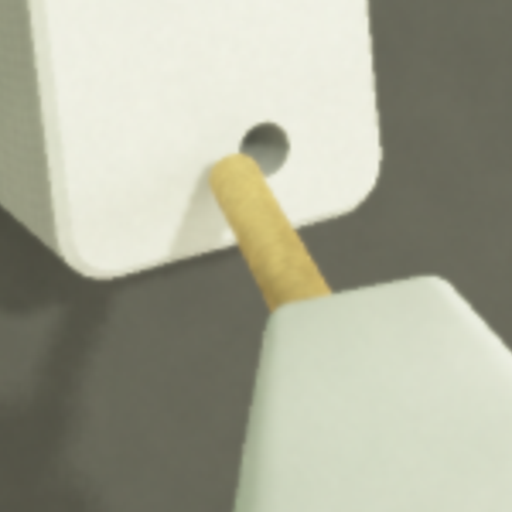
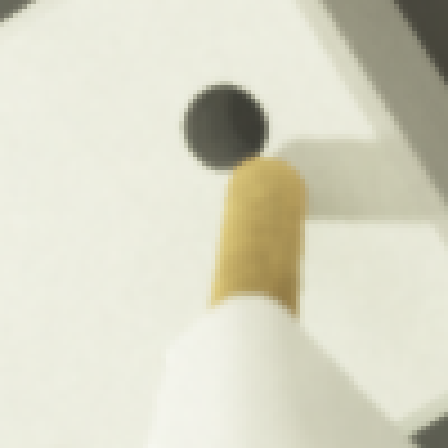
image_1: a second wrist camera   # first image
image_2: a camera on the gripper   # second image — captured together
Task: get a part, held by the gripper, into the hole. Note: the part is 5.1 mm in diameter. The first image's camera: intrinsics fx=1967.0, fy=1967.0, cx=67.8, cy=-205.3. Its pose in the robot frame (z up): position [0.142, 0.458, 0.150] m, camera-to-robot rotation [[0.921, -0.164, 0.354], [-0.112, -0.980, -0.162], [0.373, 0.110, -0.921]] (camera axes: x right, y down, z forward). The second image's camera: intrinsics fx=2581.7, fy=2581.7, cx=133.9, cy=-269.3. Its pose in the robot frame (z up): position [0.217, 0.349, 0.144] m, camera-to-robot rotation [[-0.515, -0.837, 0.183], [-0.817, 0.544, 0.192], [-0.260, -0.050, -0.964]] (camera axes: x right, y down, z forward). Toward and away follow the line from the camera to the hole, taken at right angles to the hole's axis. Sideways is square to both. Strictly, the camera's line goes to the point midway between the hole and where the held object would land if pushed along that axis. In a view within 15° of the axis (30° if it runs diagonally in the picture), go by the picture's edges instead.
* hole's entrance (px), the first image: [264, 149]
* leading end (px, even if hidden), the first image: [233, 176]
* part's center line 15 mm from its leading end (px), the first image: [266, 237]
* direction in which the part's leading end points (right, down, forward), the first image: [-0.12, -0.18, 0.98]
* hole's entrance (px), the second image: [225, 128]
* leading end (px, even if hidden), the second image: [266, 191]
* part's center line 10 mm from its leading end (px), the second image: [260, 248]
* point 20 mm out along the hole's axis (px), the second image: [145, 162]
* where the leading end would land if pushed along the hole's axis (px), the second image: [275, 187]
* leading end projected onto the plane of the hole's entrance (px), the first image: [221, 168]
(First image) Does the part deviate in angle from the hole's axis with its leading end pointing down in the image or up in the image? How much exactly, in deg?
11.6° up
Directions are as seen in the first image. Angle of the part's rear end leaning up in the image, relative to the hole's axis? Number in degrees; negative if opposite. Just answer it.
-11.6
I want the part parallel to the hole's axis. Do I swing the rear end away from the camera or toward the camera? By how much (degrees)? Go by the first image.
10.6° away
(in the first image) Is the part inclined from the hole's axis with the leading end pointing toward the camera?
no
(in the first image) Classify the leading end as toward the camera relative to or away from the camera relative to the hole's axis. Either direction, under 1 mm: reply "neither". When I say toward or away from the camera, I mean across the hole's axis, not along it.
toward
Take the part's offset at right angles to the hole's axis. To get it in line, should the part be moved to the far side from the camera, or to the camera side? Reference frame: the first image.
To the far side from the camera, 3.1 mm.
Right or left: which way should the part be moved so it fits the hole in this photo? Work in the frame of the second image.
left
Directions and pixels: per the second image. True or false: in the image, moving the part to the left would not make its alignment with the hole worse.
True
